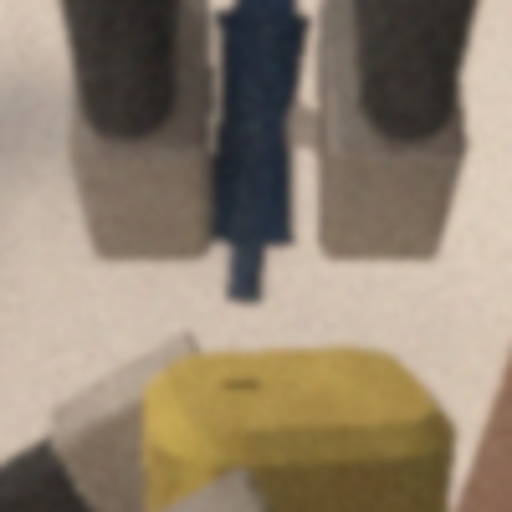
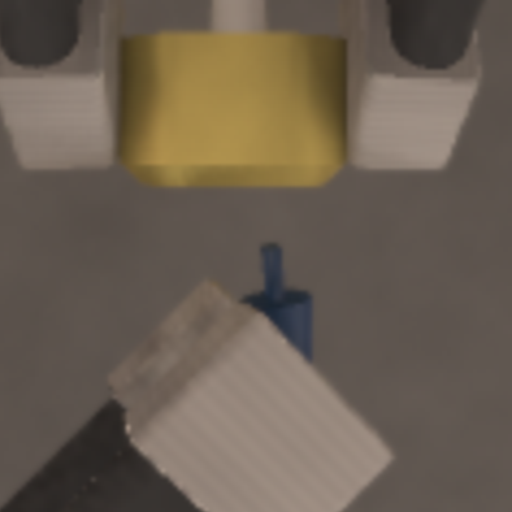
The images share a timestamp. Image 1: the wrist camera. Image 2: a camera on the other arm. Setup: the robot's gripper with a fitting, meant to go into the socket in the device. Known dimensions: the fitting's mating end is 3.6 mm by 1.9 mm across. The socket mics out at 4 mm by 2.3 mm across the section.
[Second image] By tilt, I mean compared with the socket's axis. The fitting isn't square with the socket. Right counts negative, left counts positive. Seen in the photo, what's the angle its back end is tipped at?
-6°

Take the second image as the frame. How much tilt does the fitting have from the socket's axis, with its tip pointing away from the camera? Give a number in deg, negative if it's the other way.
-4

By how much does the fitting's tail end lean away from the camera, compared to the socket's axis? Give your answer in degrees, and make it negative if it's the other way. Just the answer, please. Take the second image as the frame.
4

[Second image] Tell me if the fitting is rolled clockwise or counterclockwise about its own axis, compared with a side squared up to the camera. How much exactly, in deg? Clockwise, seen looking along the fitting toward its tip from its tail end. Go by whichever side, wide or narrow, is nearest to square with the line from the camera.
Unclear from this view: probably between 58 degrees clockwise and 5 degrees counterclockwise. A closer look or another angle would help.

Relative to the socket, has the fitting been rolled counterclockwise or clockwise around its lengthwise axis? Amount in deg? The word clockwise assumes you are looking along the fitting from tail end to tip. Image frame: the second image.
Can't tell exactly from this view: probably between 16 degrees clockwise and 17 degrees counterclockwise. A closer look or another angle would help.

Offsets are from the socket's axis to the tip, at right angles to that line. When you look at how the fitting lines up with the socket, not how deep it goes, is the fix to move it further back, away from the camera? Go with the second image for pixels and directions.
No

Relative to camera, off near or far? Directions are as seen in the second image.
Far

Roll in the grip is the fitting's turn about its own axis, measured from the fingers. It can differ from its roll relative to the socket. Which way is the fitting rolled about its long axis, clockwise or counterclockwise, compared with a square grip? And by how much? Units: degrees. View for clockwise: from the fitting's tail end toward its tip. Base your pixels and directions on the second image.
Hard to tell from this view: probably between 4 degrees clockwise and 29 degrees counterclockwise. I'd look again from closer, or from another side.
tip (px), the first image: (244, 301)
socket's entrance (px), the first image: (242, 384)
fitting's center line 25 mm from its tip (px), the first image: (262, 43)
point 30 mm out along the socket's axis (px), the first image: (247, 73)
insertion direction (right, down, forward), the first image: [-0.01, 0.87, 0.49]
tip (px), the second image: (270, 246)
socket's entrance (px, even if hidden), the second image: (238, 182)
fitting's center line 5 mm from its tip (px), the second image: (274, 289)
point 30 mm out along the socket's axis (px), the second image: (237, 442)
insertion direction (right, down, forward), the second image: [0.00, -0.97, -0.25]
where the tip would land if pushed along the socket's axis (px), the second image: (271, 182)
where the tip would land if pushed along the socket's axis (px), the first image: (242, 370)

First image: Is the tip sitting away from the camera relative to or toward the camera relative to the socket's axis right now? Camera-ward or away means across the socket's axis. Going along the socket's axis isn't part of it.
away

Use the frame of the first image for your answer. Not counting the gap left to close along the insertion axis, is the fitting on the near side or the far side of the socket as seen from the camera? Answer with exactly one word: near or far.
far
